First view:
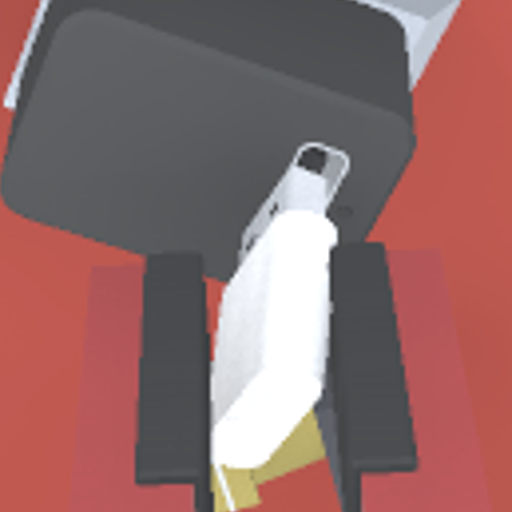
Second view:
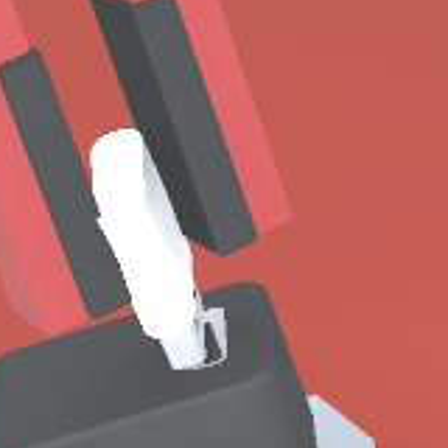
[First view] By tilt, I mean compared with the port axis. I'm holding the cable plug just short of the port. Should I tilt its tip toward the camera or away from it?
Away from the camera.

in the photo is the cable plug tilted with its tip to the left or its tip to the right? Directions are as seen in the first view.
right

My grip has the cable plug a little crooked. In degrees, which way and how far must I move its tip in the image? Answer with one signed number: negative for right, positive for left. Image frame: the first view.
5°

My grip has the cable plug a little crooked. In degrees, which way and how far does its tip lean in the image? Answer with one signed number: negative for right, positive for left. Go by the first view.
-5°

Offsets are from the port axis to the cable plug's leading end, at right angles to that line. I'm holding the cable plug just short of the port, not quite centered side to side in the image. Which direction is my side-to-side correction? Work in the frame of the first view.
Rightward.

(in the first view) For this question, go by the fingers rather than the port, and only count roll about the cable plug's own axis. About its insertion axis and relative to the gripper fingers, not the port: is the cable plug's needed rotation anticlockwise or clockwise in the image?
anticlockwise
